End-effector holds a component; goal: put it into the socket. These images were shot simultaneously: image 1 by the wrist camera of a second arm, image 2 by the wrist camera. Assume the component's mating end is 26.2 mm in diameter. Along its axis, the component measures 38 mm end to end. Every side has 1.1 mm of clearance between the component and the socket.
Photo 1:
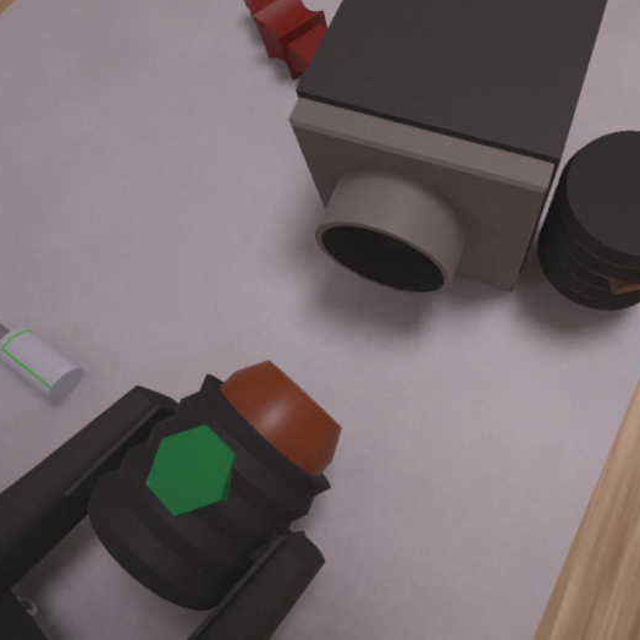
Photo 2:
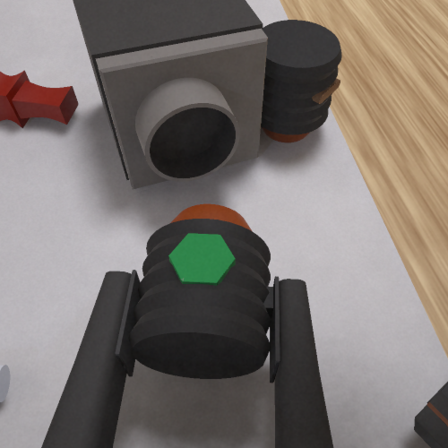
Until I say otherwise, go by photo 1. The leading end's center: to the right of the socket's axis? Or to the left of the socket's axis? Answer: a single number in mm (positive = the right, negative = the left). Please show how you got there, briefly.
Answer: Leading end at [305, 393], socket at [382, 262]
Gap along the axis ≈ 32.1 mm
Pushed straight in, it lands at [362, 257]
Its miss has a component of 21.0 px to the left
Scale that way ≈ 4.57 px/mm
Offset = 21.0 / 4.57 = 4.6 mm
Final answer: -4.6

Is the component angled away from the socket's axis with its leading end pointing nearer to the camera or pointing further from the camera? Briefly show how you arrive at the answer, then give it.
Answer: If it were straight, the component would be seen about 85° from end-on
It's seen about 91° from end-on
Its back end leans 91 - 85 = 6° further from the camera, so its leading end points nearer to the camera
Final answer: nearer

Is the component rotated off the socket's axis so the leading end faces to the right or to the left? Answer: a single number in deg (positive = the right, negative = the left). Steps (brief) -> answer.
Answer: Leading end at [305, 393]
30 mm back along its center line: [190, 513]
If it were straight, that would be at [242, 548]
The difference has a component of 62.2 px to the left
At about 5.5 px/mm, that's 62.2 / 5.5 = 11.3 mm
Its back end leans asin(11.3 / 30) = 22° that way, so its leading end points to the right
Final answer: 22

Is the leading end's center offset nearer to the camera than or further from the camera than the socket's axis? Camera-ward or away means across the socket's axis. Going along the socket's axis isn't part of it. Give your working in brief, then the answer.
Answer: Photo 1: leading end at [305, 393], socket at [382, 262]
Photo 2: leading end at [211, 227], socket at [193, 145]
Let g be the gap along the axis, d the offset away from photo 1's camera, and s the offset to the right in photo 1
s ≈ -4.6 mm
In photo 1 it looks 30.5 mm out along the axis: 0.93 g + 0.37 d + 0.01 s = 30.5
In photo 2 it looks -5.0 mm across the axis (right is positive): -0.51 d + 0.86 s = -5.0
Solving: g = 32.0 mm, d = 2.0 mm
Final answer: further
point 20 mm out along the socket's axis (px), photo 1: [349, 345]
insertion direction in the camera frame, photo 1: [0.31, -0.89, 0.32]
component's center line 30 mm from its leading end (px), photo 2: [202, 327]
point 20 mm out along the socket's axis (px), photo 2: [214, 190]
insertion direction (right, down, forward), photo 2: [-0.36, -0.78, 0.51]
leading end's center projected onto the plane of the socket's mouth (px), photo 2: [179, 150]
